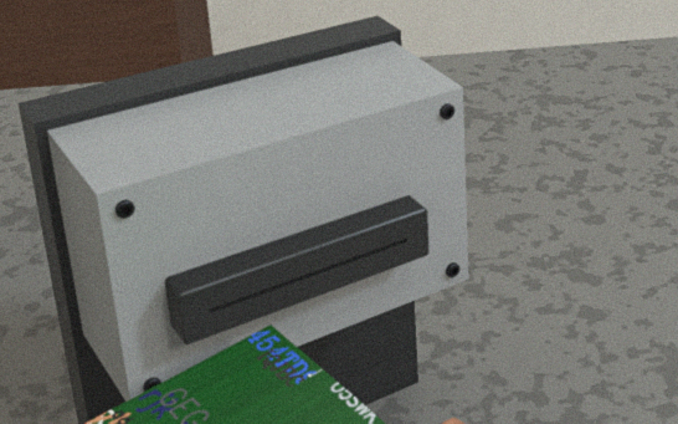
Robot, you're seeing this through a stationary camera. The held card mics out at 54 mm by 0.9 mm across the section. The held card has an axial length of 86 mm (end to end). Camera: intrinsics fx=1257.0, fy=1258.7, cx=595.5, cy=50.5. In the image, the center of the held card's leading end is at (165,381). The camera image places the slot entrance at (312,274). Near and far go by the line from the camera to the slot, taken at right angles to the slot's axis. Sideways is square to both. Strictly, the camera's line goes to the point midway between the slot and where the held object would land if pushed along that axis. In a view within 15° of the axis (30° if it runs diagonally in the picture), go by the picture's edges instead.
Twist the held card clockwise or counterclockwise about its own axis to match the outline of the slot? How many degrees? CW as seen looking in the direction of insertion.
5 degrees clockwise
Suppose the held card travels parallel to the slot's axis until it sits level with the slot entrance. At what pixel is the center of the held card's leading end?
(143,349)
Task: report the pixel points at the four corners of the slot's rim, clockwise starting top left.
(213,307), (403,239), (403,243), (213,312)
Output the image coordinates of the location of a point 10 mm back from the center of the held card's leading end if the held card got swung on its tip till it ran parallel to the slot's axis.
(181,405)
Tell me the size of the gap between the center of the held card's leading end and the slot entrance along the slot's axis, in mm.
15
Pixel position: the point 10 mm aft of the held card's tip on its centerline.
(185,402)
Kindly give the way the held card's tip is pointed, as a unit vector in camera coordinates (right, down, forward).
[-0.68, -0.29, 0.67]
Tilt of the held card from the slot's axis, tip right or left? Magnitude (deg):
5 degrees left
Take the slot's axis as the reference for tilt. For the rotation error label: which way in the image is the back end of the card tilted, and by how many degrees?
Right, 5°
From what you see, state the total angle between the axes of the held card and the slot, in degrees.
6
